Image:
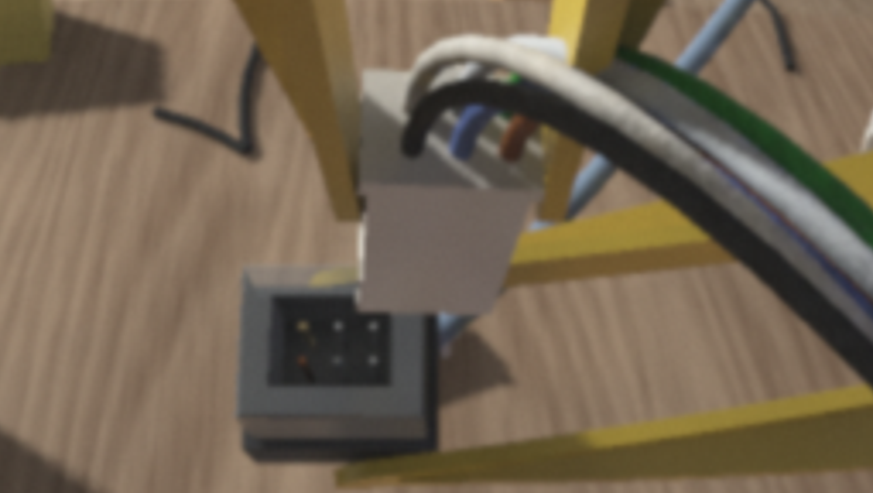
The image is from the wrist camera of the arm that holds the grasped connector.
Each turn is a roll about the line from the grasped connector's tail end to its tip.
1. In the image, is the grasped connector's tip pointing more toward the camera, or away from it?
Away
